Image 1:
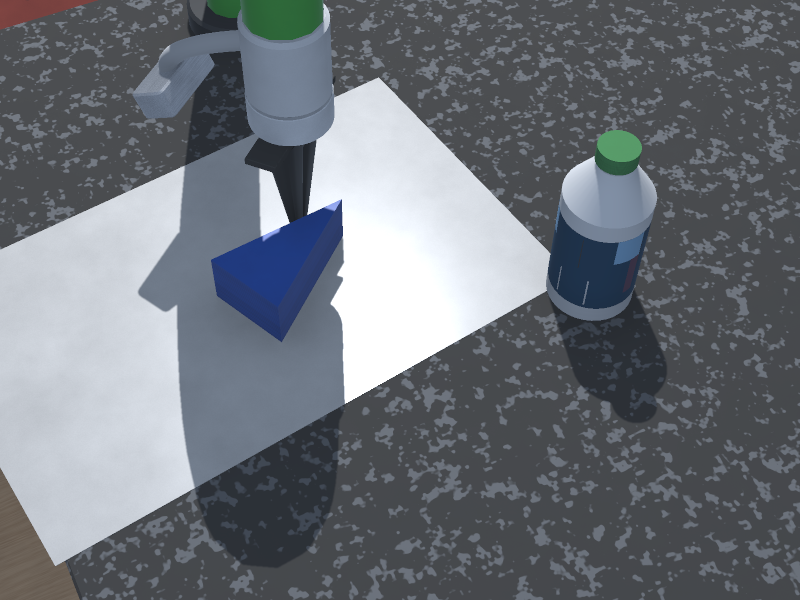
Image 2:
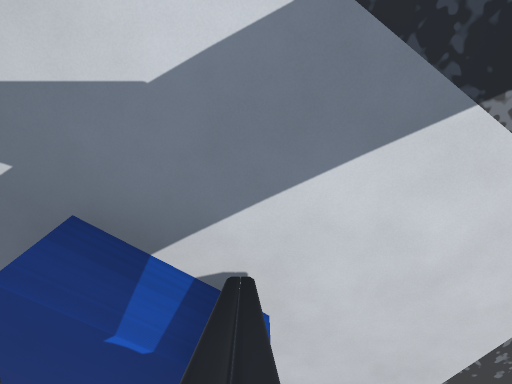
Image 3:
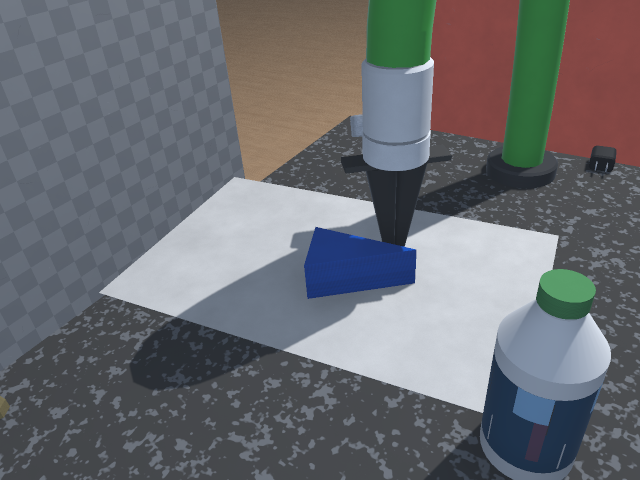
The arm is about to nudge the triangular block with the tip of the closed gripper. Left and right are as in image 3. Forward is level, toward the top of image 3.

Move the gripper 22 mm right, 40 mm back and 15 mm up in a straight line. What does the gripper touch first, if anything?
The triangular block
